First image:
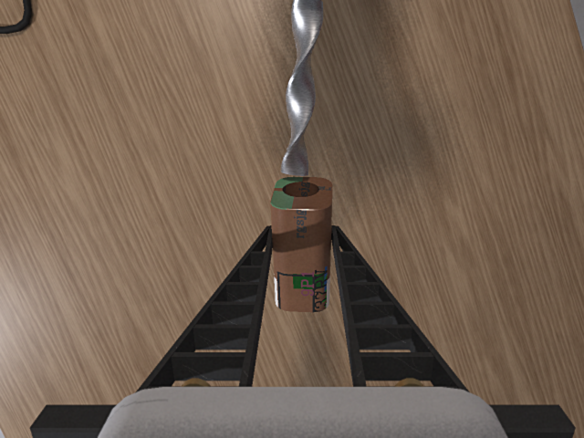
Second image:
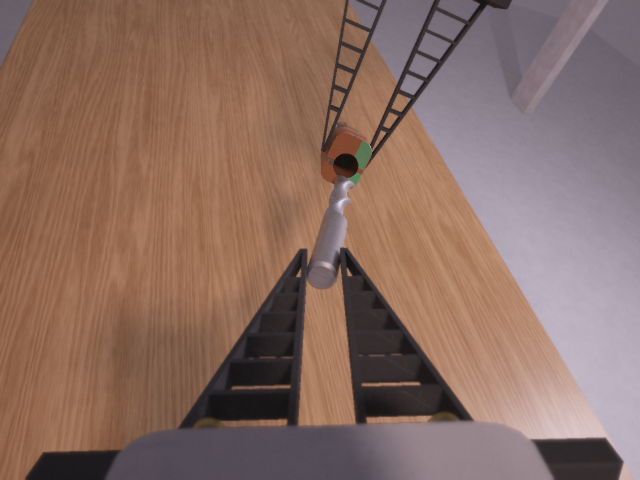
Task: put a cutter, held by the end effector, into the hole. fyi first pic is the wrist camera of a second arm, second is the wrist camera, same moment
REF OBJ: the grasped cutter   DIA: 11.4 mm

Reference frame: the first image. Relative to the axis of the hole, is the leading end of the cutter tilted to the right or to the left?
Left
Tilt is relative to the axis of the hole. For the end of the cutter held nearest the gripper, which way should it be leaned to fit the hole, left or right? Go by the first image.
left
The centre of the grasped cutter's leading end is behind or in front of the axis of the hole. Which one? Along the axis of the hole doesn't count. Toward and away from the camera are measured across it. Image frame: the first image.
Behind
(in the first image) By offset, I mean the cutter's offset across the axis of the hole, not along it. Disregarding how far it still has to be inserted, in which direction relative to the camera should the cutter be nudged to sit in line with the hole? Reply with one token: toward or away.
toward
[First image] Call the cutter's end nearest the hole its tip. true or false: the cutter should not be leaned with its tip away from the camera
false
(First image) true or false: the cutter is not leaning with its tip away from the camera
true
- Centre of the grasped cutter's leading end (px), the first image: (294, 173)
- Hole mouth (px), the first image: (300, 189)
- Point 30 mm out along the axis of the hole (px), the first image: (299, 113)
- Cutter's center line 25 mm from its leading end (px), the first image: (299, 110)
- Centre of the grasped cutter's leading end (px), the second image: (344, 181)
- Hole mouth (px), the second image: (345, 165)
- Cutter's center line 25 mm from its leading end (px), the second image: (341, 195)
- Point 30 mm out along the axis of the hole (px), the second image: (348, 178)
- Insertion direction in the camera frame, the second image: [-0.02, -0.37, 0.93]
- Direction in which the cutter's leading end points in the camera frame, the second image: [0.10, -0.41, 0.91]
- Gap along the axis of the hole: 3 mm
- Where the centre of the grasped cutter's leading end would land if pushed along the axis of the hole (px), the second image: (344, 180)
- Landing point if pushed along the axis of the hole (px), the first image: (294, 181)
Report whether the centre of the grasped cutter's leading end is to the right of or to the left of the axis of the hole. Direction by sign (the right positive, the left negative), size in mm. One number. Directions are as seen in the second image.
-1
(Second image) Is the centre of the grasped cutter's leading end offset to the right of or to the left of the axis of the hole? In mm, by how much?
Left, 1 mm
